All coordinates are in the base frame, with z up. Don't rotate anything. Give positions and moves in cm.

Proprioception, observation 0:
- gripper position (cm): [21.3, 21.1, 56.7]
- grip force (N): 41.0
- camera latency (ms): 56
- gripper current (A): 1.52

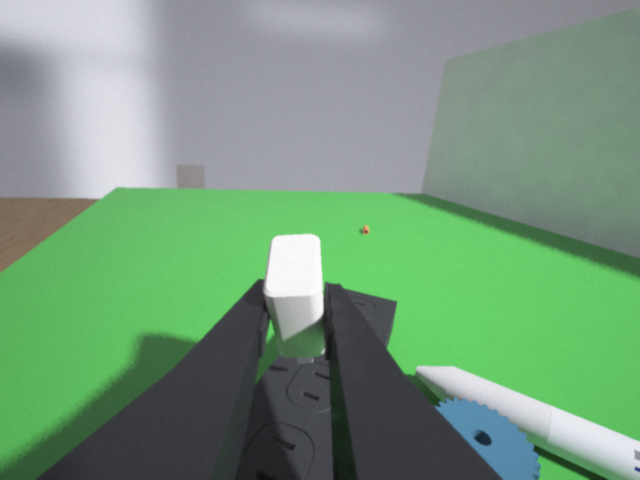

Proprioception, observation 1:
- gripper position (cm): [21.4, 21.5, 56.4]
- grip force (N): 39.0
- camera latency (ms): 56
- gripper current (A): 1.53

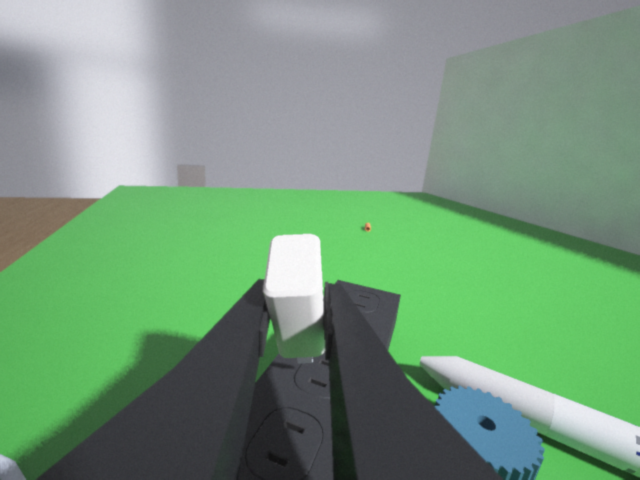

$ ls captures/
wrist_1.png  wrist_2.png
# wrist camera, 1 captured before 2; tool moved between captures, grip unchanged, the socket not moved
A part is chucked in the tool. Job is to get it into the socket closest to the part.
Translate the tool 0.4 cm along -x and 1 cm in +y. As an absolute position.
[21.0, 22.5, 56.4]

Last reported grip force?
39.0 N

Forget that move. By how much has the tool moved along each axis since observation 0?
[0.1, 0.4, -0.3]
